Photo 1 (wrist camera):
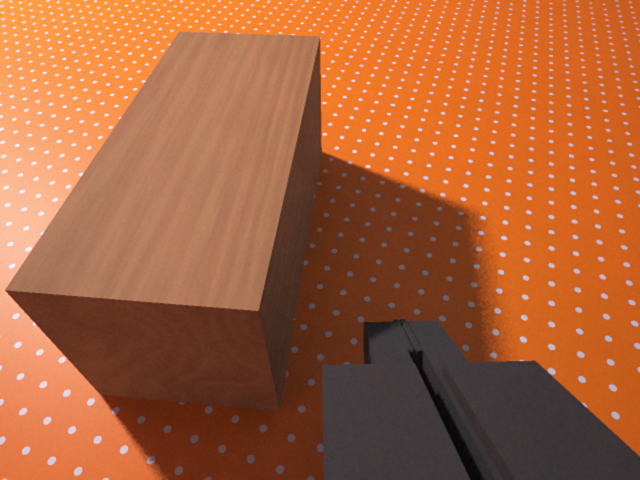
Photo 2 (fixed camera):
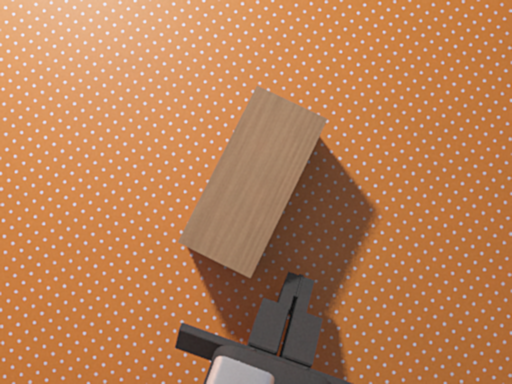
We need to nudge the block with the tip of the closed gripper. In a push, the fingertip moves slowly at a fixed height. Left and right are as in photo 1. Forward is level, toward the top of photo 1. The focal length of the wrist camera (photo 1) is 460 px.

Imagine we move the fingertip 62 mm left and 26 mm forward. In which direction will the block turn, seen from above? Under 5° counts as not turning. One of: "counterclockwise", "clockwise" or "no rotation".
clockwise

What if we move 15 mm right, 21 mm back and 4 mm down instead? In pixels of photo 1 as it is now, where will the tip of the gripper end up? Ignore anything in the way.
[468, 446]

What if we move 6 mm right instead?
[422, 359]

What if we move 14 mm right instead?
[452, 359]

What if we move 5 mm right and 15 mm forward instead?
[411, 310]

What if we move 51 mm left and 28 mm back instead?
[188, 473]

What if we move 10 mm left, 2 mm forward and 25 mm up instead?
[365, 302]
